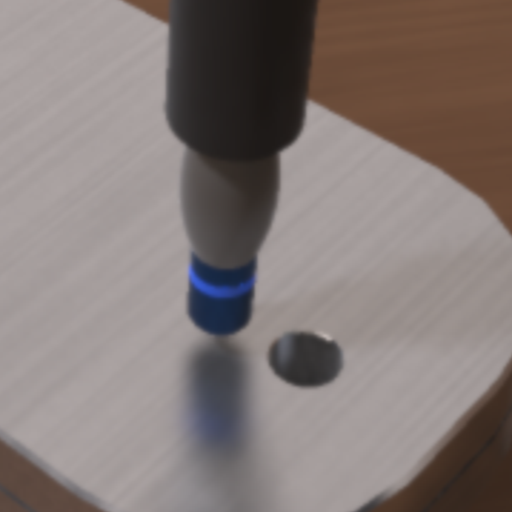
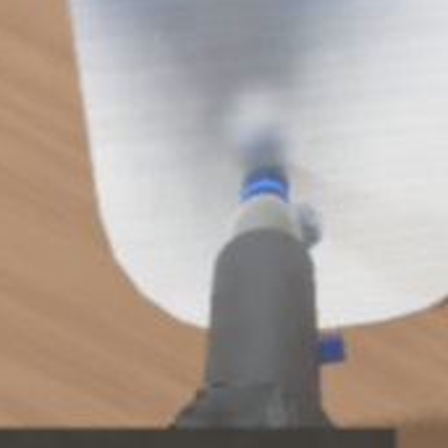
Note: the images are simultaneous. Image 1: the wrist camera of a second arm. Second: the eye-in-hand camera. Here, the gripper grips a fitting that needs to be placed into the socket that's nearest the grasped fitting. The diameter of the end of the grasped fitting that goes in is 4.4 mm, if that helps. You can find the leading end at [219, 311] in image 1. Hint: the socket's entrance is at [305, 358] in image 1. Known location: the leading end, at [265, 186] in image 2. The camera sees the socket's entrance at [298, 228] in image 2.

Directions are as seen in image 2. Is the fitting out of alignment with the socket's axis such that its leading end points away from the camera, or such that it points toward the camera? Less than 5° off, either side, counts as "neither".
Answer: neither
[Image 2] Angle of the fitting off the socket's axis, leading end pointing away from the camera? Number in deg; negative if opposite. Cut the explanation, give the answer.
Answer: -3
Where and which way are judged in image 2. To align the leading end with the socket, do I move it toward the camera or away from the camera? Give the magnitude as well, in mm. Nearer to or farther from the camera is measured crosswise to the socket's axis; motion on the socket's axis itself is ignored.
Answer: 5 mm away
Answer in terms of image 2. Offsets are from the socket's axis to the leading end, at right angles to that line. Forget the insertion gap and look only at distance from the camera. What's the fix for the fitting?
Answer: Move it away from the camera.
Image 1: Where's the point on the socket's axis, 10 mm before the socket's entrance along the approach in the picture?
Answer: [313, 255]
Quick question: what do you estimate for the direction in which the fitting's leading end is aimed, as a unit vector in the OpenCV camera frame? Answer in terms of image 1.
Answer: [0.03, 0.75, 0.66]
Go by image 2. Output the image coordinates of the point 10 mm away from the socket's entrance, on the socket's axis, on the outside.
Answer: [299, 270]
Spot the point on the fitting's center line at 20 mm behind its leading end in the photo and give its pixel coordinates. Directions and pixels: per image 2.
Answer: [264, 282]
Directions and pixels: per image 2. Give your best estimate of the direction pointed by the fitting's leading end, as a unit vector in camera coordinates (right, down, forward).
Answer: [-0.09, -0.24, 0.97]
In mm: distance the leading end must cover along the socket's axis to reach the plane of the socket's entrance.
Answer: 3 mm
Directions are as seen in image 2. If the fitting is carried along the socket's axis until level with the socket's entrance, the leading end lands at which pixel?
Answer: [265, 176]
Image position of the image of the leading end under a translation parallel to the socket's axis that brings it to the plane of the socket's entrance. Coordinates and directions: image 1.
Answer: [218, 337]
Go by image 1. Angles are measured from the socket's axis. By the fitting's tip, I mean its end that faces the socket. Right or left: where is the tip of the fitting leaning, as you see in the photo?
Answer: left
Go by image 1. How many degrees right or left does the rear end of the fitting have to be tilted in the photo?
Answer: 2° left.
